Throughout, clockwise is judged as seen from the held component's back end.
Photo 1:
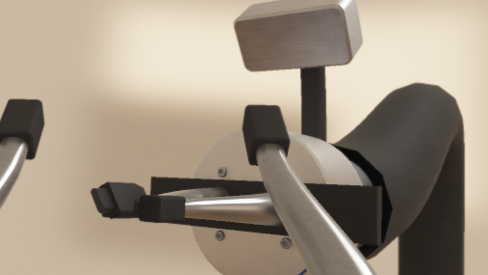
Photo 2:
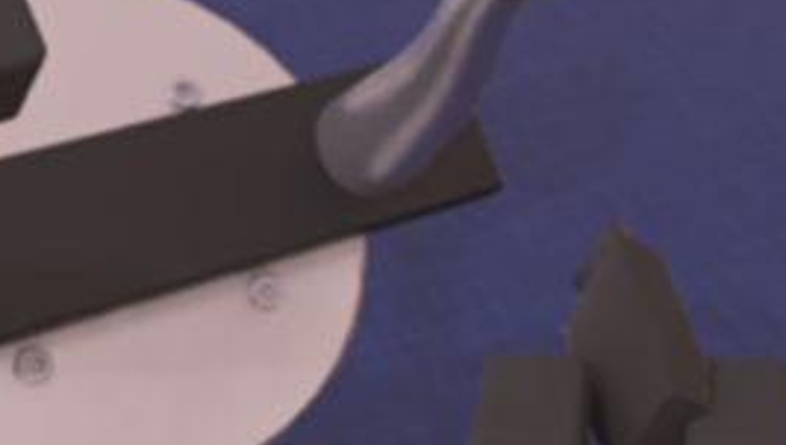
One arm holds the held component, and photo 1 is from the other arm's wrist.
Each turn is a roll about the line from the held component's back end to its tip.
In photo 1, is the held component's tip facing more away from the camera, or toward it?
toward

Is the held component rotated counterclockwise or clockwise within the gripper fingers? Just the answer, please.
clockwise

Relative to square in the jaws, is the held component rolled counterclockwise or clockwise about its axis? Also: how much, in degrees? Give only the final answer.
clockwise, 28.8°
